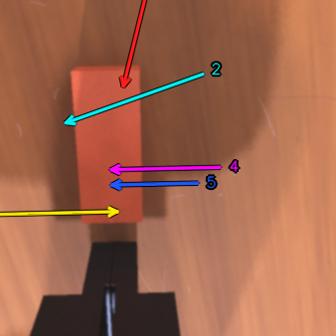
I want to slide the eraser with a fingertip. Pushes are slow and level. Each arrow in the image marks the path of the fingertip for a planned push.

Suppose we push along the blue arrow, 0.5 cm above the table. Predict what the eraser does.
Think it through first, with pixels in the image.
The push goes from (197, 183) to (112, 184).
In the image, it goes mostly left.
The center of mass is at (110, 145).
The push's line passes below the center of mass.
Pushing left, below the center of mass, turns it clockwise.
Answer: It slides, and turns clockwise by about 30° (seen from above).
